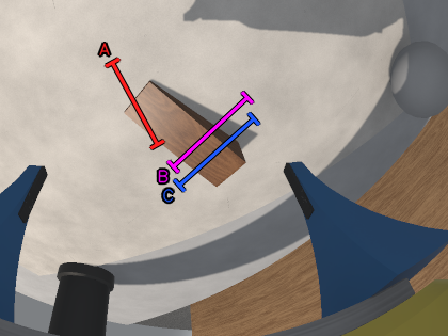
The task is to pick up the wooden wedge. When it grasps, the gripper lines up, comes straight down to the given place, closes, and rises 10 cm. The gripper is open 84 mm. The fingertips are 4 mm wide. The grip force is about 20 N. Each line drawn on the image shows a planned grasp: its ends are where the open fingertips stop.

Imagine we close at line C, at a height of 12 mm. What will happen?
It's held firmly, and lifts cleanly.
